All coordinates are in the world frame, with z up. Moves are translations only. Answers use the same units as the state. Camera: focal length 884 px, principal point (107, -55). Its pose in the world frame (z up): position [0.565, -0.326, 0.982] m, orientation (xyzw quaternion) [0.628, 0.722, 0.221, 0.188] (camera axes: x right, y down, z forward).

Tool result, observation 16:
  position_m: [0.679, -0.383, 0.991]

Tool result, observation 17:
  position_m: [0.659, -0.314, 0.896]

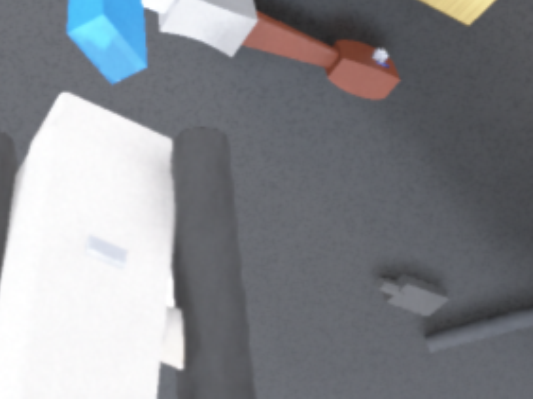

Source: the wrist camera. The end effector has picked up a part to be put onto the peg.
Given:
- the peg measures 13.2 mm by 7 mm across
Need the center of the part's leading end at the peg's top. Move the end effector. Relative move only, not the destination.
[-0.001, 0.001, -0.018]
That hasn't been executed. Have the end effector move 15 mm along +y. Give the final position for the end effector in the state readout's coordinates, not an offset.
[0.659, -0.299, 0.896]
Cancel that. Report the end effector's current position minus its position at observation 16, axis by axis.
[-0.020, 0.069, -0.095]
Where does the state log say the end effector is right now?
[0.659, -0.314, 0.896]
